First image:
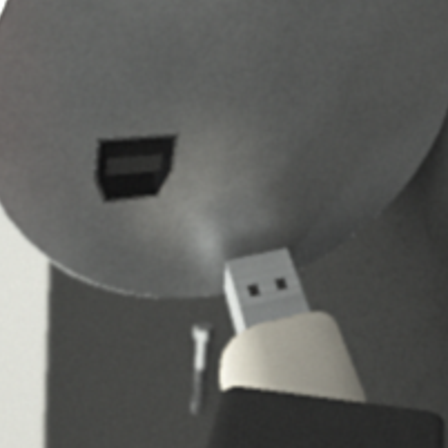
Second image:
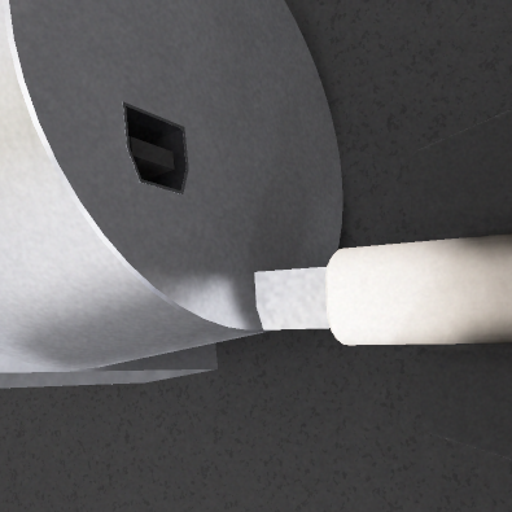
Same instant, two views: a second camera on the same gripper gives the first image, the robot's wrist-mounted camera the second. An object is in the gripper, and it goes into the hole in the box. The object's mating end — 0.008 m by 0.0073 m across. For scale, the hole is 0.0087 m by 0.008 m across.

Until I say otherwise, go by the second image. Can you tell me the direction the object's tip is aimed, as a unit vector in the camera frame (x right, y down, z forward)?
[-0.88, 0.03, 0.47]
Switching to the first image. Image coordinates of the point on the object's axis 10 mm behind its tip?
(274, 336)
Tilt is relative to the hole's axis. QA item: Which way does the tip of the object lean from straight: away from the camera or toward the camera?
The tip leans 8° toward the camera.
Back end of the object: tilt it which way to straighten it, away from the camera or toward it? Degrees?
Toward the camera, 8°
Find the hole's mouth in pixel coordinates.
(135, 168)
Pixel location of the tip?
(254, 273)
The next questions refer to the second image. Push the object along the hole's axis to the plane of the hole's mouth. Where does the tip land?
(263, 302)
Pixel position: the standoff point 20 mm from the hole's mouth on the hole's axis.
(305, 94)
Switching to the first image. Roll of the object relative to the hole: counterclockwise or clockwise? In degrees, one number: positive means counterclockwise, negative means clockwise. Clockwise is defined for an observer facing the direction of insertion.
6
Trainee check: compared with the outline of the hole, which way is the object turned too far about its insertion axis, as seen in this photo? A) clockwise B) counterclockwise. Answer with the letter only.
B
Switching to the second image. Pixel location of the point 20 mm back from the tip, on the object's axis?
(414, 293)
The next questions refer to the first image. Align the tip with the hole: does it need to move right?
No
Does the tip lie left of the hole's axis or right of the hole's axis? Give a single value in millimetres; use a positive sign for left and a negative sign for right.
-9
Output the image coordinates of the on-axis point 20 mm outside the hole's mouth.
(164, 274)
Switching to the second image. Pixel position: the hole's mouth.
(158, 151)
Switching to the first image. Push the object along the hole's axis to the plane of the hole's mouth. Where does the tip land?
(251, 265)
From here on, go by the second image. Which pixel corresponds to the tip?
(273, 300)
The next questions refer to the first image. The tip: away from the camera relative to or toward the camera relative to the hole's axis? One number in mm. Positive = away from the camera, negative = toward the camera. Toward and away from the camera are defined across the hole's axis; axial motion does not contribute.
21
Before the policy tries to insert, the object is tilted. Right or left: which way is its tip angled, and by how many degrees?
Right, 3 degrees
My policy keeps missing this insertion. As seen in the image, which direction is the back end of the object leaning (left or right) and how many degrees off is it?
Left, 3 degrees
